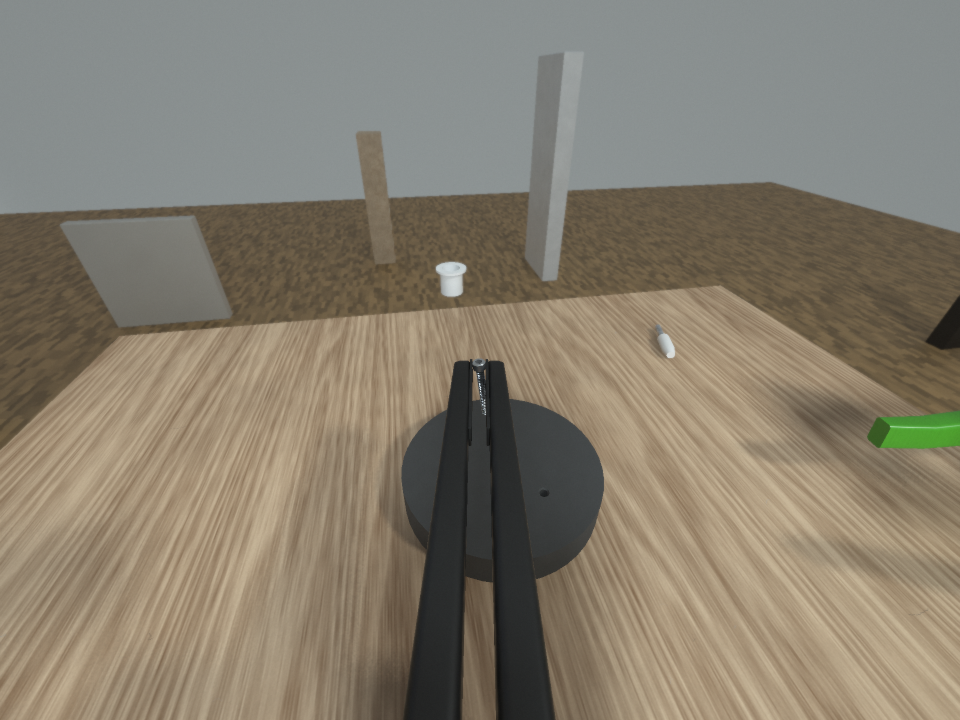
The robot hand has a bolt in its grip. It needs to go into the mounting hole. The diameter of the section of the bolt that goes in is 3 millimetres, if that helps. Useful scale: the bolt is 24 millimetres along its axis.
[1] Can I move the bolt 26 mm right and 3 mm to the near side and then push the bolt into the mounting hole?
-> Not yet. Tilt the bolt's rear end 7° right, pivoting on its lower end. Then make that move, and slide it straight in.
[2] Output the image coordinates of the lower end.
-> (485, 412)
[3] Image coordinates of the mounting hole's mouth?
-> (543, 492)
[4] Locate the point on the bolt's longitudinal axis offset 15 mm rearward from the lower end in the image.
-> (481, 382)
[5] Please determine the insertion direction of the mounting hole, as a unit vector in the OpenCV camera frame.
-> [0.00, 0.83, 0.56]
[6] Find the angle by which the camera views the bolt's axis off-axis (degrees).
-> 48
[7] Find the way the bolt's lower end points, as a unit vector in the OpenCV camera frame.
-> [0.11, 0.82, 0.56]
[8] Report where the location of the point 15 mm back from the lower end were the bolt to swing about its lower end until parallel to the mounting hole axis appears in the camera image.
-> (486, 382)
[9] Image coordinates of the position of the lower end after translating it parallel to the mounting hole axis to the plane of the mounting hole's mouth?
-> (484, 479)
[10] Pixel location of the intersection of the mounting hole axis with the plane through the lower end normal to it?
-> (553, 424)
